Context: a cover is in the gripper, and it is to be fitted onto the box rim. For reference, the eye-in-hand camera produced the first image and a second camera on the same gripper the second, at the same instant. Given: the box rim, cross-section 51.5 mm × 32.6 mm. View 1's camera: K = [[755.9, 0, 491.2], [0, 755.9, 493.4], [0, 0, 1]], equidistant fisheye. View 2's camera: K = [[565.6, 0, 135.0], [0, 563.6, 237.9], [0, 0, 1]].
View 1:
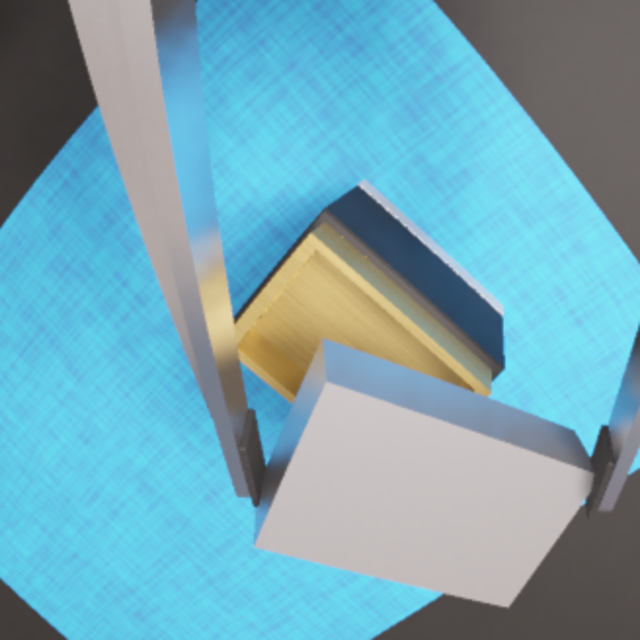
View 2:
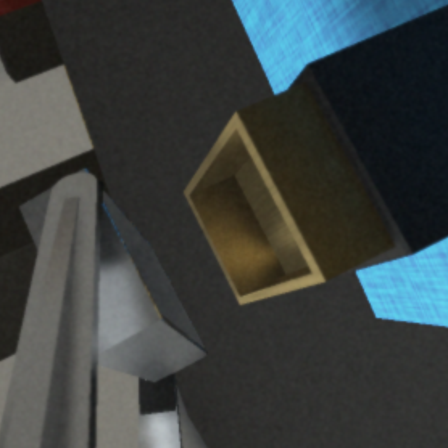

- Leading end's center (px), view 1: [416, 459]
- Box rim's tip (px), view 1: [353, 367]
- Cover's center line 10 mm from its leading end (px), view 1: [424, 489]
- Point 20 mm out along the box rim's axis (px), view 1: [336, 403]
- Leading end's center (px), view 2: [155, 273]
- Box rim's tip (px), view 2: [238, 226]
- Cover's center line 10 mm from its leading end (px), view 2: [119, 293]
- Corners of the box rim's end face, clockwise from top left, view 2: [235, 111], [325, 281], [240, 304], [183, 191]
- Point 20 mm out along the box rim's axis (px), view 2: [154, 265]
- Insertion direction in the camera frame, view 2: [0.90, -0.41, 0.16]
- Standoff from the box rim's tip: 17.1 mm
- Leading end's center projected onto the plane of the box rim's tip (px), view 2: [217, 244]
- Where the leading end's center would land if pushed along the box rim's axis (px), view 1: [422, 424]

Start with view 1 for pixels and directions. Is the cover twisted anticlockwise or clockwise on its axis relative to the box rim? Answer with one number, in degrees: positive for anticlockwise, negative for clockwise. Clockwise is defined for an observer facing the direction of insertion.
16

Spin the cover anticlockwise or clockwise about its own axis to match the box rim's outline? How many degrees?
Clockwise, 16 deg

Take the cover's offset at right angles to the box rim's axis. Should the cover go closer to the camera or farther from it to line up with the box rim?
Closer

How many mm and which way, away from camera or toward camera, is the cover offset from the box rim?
8.1 mm away from the camera.

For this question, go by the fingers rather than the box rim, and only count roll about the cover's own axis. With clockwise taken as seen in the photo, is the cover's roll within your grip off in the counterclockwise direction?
No

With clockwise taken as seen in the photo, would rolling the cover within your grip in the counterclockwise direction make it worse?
No

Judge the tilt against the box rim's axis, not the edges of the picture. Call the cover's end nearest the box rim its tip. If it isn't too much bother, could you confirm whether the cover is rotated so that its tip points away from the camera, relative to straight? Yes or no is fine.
No

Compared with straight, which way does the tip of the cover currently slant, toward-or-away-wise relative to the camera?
Toward the camera

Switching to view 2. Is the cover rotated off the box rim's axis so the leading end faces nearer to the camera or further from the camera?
Nearer

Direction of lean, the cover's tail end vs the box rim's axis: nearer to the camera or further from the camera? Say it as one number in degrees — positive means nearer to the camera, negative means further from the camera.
-15
